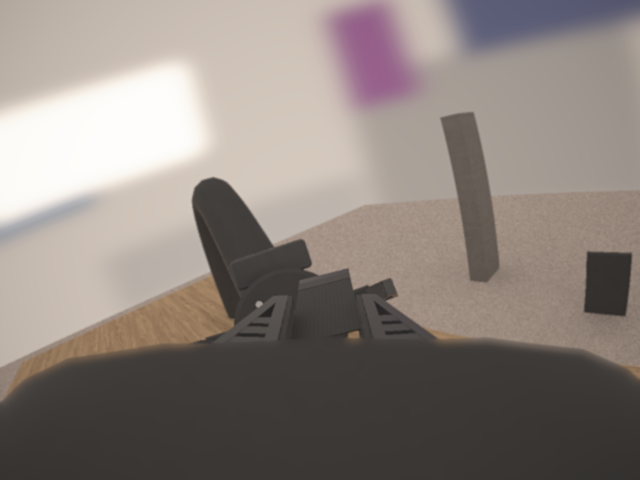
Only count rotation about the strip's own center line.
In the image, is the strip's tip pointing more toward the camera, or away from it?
Away
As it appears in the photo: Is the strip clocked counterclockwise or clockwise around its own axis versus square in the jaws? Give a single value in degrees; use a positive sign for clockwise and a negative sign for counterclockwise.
-14
